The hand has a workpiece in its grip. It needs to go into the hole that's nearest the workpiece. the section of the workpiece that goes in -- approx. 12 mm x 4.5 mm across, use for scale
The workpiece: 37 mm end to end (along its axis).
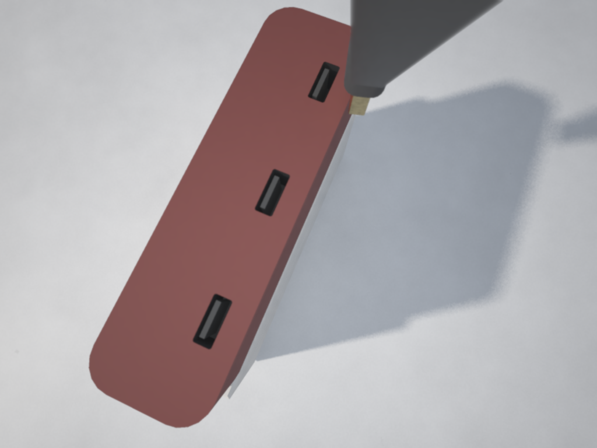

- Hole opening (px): (323, 81)
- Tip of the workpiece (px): (358, 94)
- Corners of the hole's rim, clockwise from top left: (324, 61), (340, 67), (323, 103), (307, 96)
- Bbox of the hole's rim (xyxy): [307, 61, 340, 103]
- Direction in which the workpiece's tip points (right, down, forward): [0.03, 0.15, 0.99]
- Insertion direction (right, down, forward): [0.01, 0.20, 0.98]
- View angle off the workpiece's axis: 31.4°
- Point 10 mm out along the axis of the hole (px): (326, 57)
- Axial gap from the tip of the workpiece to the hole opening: 3 mm

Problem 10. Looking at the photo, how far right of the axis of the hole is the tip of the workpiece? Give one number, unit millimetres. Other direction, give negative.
10

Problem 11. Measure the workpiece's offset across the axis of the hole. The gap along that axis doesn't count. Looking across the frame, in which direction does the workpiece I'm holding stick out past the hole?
To the right.

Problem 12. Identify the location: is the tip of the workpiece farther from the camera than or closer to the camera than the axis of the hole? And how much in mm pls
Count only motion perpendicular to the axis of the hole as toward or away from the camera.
4 mm closer

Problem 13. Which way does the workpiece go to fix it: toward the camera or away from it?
Away from the camera, 4 mm.

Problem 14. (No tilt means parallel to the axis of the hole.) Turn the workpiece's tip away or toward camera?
toward

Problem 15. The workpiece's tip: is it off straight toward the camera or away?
Away, by 3.3°.

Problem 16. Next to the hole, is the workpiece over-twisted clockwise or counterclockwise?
counterclockwise

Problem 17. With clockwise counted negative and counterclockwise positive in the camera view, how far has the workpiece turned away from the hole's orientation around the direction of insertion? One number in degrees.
+14.9°
